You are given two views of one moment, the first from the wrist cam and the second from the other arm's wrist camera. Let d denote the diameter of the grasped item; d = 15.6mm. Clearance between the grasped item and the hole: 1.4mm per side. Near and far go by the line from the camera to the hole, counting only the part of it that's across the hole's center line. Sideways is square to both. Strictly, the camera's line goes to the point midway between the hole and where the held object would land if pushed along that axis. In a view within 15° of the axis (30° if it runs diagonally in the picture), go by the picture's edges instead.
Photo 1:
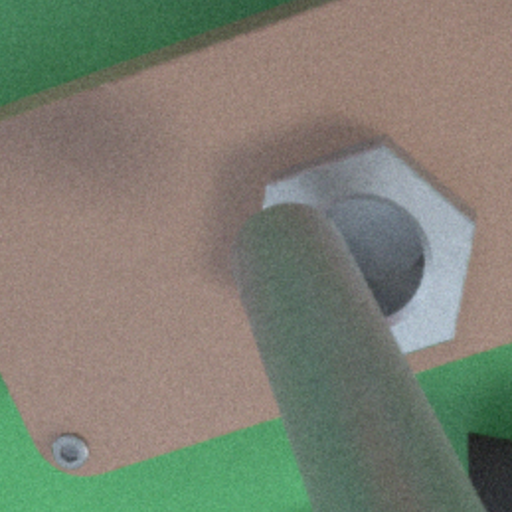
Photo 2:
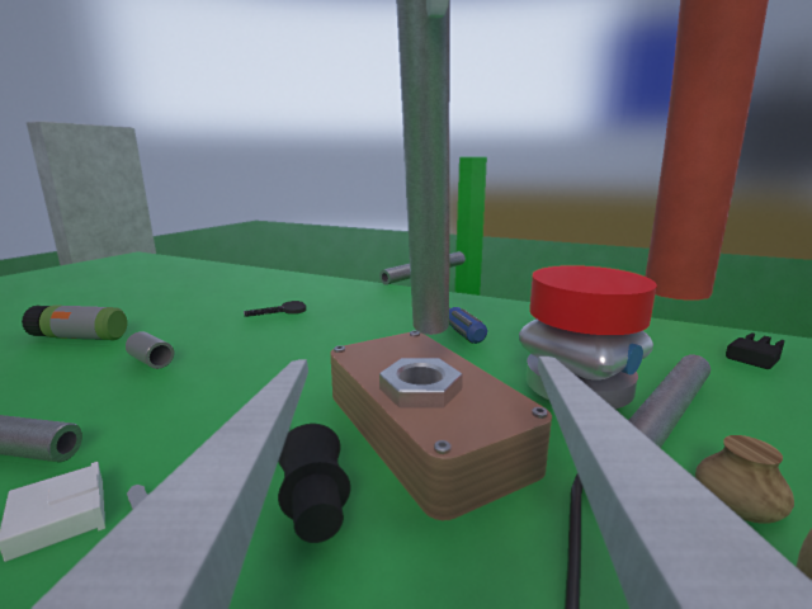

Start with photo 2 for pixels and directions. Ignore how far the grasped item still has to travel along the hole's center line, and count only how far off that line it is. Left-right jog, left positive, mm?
4.1 mm

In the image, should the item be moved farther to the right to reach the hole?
No

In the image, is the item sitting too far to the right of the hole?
Yes

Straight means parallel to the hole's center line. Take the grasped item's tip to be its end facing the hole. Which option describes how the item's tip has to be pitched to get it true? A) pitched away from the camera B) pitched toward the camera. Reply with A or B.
B

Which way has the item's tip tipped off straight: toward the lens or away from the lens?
Away from the lens, by 16°.

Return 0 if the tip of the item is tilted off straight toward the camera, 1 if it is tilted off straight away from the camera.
1

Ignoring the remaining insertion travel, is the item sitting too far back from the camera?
Yes.

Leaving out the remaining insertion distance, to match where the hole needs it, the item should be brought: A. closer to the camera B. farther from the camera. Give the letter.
A

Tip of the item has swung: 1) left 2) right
2

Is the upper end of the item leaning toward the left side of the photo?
Yes
